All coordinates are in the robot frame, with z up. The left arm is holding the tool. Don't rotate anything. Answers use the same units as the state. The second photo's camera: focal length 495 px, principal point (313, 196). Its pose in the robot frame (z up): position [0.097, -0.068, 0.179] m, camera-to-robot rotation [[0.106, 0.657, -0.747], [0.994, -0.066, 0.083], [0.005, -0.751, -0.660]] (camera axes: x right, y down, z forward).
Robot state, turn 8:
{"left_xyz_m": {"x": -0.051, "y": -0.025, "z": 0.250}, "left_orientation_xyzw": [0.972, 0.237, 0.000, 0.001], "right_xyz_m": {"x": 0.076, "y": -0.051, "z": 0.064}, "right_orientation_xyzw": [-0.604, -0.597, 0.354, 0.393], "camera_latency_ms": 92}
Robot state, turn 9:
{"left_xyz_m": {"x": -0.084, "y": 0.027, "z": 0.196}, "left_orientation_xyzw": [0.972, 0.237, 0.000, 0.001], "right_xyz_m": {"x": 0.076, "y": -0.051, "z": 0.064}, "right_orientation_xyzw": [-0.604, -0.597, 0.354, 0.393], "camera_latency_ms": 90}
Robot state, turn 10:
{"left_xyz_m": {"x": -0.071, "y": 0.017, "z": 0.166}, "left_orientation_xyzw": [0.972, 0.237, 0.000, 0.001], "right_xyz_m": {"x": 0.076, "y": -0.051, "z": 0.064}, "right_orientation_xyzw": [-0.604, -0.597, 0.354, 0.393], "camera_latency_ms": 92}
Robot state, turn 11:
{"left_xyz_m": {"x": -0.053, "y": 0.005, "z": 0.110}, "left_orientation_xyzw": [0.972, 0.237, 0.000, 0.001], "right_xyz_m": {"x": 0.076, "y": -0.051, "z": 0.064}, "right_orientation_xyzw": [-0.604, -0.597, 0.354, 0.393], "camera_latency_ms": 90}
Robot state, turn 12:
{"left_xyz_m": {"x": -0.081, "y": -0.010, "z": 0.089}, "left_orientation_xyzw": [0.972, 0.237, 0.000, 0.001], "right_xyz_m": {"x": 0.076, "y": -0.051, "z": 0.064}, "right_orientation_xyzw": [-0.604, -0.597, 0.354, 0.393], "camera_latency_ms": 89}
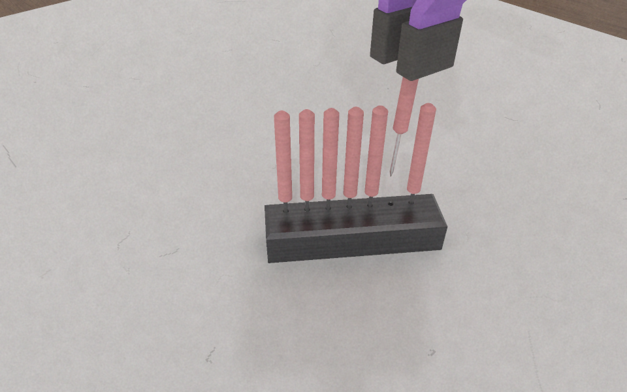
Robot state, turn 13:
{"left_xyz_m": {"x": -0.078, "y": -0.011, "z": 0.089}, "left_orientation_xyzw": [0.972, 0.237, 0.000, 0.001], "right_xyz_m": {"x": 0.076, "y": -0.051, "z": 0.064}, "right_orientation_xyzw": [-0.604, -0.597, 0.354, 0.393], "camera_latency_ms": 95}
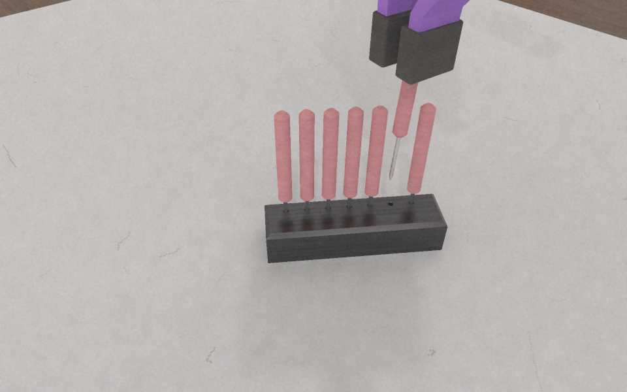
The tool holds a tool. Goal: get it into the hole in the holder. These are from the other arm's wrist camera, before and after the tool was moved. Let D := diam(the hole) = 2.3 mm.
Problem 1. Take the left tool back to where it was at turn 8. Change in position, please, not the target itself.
{"x": 0.027, "y": -0.014, "z": 0.161}

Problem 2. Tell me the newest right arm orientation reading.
[-0.604, -0.597, 0.354, 0.393]

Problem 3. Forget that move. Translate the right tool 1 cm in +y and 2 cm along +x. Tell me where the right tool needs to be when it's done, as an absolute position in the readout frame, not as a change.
{"x": 0.096, "y": -0.041, "z": 0.064}
